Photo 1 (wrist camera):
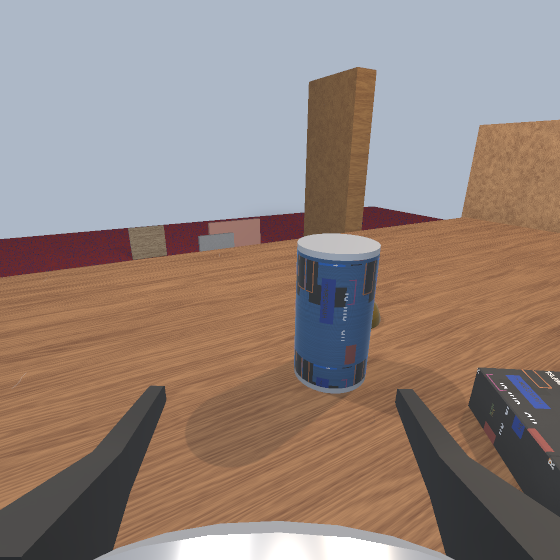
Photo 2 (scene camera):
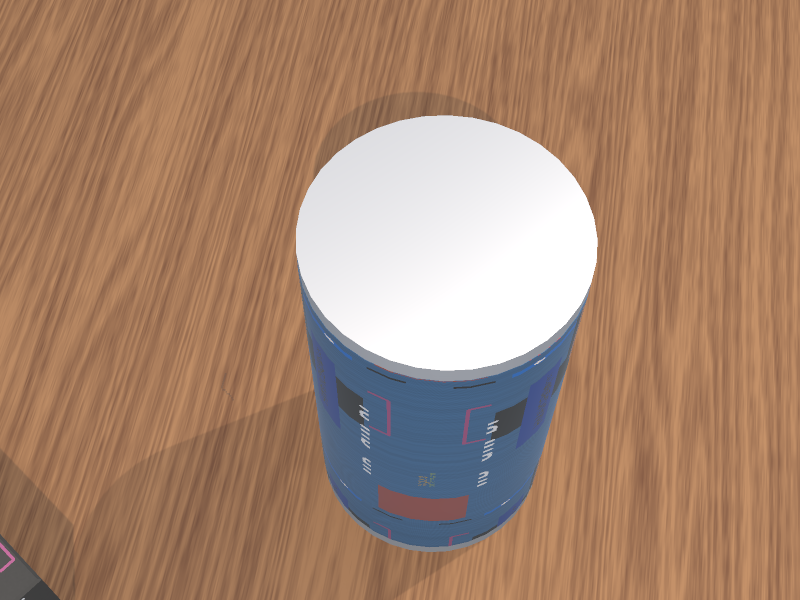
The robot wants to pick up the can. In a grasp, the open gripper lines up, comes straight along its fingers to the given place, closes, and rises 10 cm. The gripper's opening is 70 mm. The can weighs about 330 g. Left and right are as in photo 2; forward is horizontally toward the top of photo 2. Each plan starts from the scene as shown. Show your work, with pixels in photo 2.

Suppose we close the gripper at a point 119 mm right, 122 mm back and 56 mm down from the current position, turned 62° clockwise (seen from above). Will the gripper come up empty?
Open fingertips: (342, 241) and (595, 286)
Their height above the table: 65 mm
Way in: clear.
The fingers overlap it by 5 mm from their tips.
They meet a corner or a slope.
That's too steep for friction to hold.
Answer: Yes.

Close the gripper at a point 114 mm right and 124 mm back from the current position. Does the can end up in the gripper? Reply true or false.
Open fingertips: (361, 245) and (548, 56)
Their height above the table: 121 mm
Way in: a finger hits the can at (303, 202).
Answer: false
